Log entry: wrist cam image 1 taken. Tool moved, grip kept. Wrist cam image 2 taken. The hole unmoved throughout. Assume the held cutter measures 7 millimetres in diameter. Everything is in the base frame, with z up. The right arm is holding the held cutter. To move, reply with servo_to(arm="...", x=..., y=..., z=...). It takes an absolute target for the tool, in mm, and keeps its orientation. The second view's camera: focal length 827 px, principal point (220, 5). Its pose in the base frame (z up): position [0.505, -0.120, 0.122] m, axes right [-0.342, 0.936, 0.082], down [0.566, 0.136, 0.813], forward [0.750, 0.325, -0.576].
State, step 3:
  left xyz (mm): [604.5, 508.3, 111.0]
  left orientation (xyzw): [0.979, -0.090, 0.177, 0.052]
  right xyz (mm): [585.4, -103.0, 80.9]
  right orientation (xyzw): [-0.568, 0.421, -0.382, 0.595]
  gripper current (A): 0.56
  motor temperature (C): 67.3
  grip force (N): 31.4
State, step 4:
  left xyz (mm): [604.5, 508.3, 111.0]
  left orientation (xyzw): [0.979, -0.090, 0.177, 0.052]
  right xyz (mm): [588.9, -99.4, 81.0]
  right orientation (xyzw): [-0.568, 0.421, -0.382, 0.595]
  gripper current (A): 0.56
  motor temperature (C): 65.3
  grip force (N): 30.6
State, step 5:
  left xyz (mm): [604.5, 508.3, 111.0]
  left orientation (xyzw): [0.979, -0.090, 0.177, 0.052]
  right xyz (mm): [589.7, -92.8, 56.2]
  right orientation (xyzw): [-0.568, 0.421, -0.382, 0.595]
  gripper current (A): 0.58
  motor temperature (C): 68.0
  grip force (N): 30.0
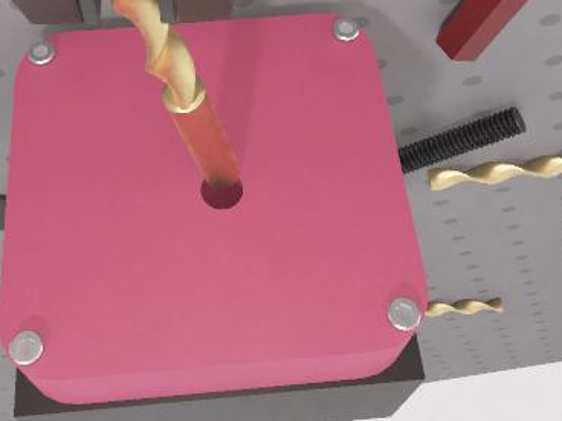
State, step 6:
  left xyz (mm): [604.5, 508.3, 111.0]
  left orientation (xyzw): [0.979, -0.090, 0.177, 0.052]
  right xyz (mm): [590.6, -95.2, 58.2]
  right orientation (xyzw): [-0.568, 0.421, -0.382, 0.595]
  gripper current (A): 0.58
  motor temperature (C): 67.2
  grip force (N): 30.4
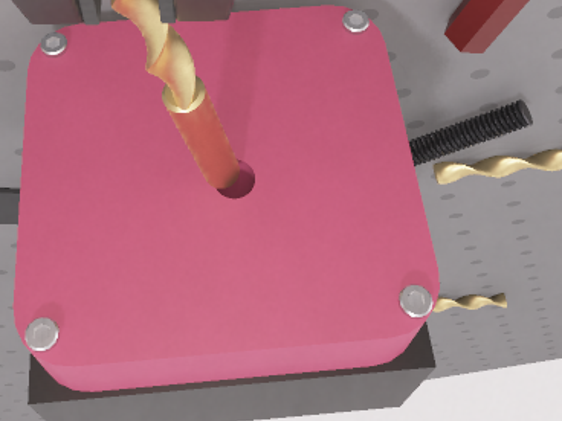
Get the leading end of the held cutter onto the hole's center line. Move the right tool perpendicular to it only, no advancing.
servo_to(arm="right", x=589.8, y=-93.2, z=59.4)

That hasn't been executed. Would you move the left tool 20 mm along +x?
servo_to(arm="left", x=624.5, y=508.3, z=111.0)

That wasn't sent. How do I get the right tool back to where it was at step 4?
servo_to(arm="right", x=588.9, y=-99.4, z=81.0)
